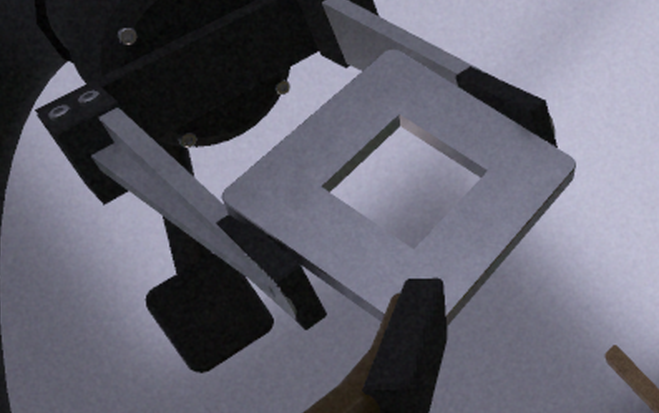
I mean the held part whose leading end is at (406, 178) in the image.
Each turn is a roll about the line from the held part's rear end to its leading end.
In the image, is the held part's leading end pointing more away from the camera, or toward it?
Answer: Toward
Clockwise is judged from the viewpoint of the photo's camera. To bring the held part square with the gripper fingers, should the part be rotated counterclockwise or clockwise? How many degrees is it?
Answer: Clockwise, 12°
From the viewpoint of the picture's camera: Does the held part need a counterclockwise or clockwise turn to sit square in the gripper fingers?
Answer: Clockwise
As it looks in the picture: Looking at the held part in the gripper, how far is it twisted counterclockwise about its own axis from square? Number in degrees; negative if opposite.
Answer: 12
